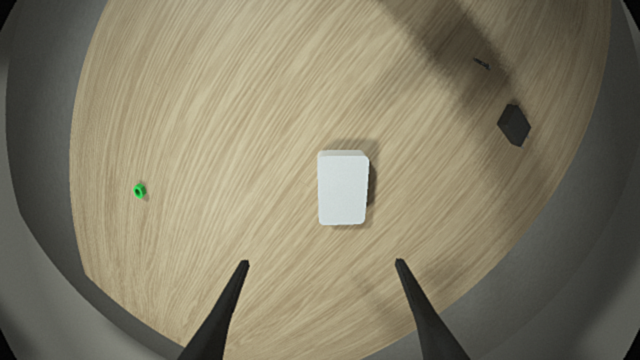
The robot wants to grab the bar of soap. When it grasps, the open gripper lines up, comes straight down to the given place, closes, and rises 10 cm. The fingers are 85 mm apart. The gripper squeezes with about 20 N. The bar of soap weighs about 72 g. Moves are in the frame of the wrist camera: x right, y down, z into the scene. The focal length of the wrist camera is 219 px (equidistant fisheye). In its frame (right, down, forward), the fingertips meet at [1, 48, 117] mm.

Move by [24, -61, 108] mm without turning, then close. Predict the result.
It's held firmly, and lifts cleanly.
